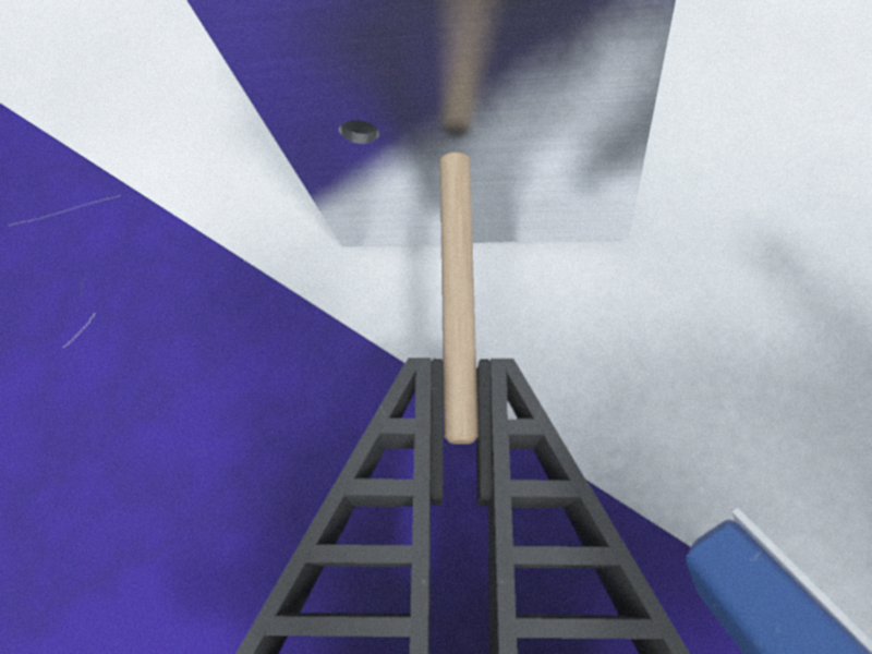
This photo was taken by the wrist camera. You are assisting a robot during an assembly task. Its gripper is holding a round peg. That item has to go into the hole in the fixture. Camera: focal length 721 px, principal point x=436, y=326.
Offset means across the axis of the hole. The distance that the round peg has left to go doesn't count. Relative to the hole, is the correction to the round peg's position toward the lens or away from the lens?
Toward the lens

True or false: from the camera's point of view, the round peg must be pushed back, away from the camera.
False

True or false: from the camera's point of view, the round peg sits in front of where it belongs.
False

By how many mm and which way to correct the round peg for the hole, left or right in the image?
18 mm left

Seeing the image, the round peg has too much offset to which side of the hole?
The right

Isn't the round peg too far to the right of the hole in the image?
Yes

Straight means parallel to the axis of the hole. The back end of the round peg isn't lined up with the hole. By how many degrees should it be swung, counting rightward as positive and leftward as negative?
-3.4°

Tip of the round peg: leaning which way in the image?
Left

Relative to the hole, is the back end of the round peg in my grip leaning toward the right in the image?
Yes
